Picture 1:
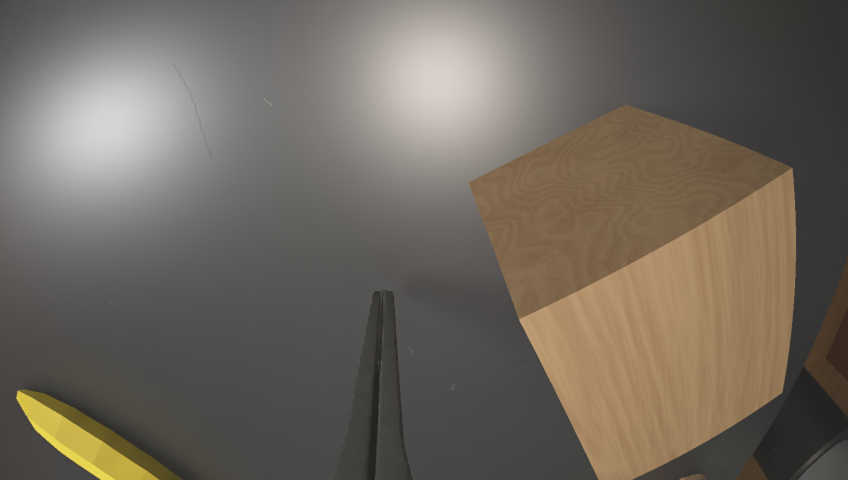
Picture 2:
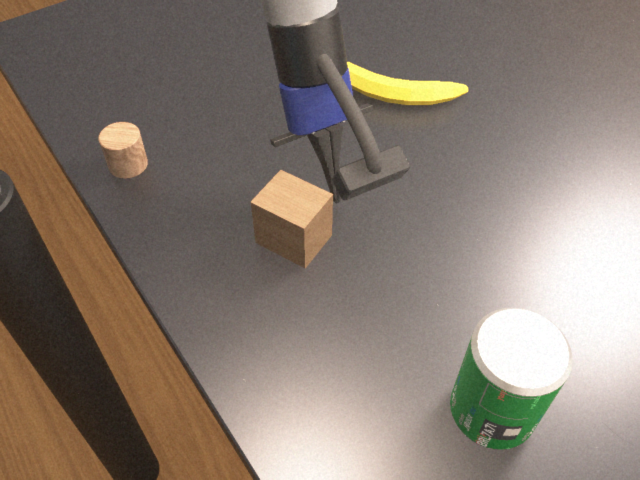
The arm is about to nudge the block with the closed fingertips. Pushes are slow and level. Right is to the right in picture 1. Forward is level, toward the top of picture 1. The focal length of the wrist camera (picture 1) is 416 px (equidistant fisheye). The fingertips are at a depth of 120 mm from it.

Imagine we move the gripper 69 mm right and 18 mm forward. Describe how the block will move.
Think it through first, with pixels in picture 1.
The push goes from [384, 296] to [617, 238].
In picture 1, it goes mostly right.
The center of mass is at [629, 284]. Projected to the push's height, it's at [594, 241].
The push's line passes through the center of mass.
Pushing right, through the center of mass, slides it with almost no turn.
Answer: It slides along with almost no turn.
